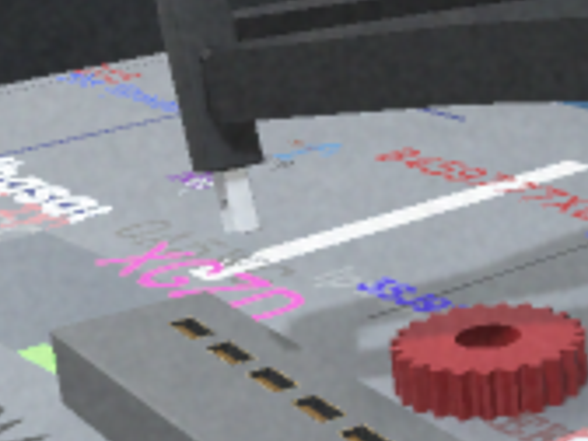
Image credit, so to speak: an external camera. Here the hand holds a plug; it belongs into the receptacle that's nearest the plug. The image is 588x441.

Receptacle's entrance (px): (272, 379)
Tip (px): (242, 231)
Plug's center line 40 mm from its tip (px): (195, 17)
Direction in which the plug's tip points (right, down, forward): [0.18, 0.97, 0.18]
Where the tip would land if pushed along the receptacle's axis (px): (261, 381)
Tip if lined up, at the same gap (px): (253, 230)
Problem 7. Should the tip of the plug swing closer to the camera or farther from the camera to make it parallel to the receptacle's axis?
Farther
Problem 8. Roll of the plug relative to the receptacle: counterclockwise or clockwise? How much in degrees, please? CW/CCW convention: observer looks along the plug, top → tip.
Clockwise, 12°
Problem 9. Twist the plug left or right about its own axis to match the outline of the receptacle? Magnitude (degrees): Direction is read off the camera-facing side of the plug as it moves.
Right, 12°
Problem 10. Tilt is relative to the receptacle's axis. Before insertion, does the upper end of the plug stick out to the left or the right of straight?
left
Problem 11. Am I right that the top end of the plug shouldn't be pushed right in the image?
No
